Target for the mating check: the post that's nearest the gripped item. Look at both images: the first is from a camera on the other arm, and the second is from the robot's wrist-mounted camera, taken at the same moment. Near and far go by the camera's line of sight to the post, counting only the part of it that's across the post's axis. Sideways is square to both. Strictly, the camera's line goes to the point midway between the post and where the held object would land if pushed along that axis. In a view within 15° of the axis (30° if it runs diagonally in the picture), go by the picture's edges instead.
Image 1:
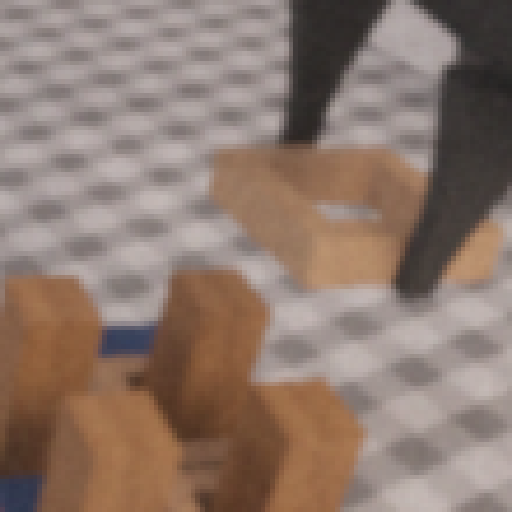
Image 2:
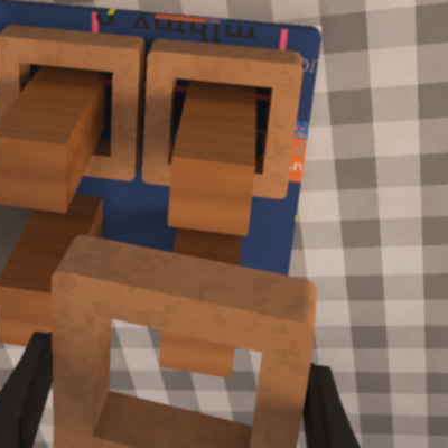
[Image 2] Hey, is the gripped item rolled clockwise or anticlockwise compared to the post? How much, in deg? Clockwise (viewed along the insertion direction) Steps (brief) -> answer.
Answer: Across its leading end, its midline runs from (73, 325) to (302, 378)
Matched to the post, that would run from (73, 325) to (302, 378)
So it's rolled about 0°
Final answer: 0°
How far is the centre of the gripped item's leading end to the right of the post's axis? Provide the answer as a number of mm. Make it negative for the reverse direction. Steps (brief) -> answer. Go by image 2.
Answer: Leading end at (183, 351), post at (210, 196)
Gap along the axis ≈ 44.4 mm
Pushed straight on, it lands at (202, 213)
Its miss has a component of 6.2 px to the left
Scale that way ≈ 4.19 px/mm
Offset = 6.2 / 4.19 = 1.5 mm
Final answer: -1.5
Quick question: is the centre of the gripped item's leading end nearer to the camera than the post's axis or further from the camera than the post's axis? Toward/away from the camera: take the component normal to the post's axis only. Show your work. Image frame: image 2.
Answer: Image 2: leading end at (183, 351), post at (210, 196)
Image 1: leading end at (342, 234), post at (308, 407)
Let g be the gap along the axis, d the offset away from image 2's camera, and s the offset to the right in image 2
s ≈ -1.5 mm
In image 2 it looks 28.2 mm out along the axis: 0.54 g + 0.84 d + 0.01 s = 28.2
In image 1 it looks 35.4 mm out along the axis: 0.82 g - 0.35 d - 0.45 s = 35.4
Solving: g = 44.5 mm, d = 5.0 mm
Final answer: further
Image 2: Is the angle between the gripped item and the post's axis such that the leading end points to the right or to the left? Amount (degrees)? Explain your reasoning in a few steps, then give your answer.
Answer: Leading end at (183, 351)
10 mm back along its center line: (171, 394)
If it were straight, that would be at (177, 395)
The difference has a component of 5.9 px to the left
At about 5.91 px/mm, that's 5.9 / 5.91 = 1.0 mm
Its back end leans asin(1.0 / 10) = 6° that way, so its leading end points to the right
Final answer: right, 6°
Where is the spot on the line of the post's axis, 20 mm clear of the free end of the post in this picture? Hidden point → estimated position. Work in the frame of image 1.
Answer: (333, 334)
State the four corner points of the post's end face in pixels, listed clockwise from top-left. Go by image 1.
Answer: (250, 382), (324, 377), (368, 433), (291, 440)
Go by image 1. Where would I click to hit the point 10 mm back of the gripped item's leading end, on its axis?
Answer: (354, 190)
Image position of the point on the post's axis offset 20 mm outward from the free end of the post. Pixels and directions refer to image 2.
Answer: (204, 248)
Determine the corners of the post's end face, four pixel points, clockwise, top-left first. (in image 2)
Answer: (172, 156), (255, 166), (247, 236), (167, 225)
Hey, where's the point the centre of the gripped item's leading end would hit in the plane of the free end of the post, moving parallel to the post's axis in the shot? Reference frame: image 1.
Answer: (286, 404)
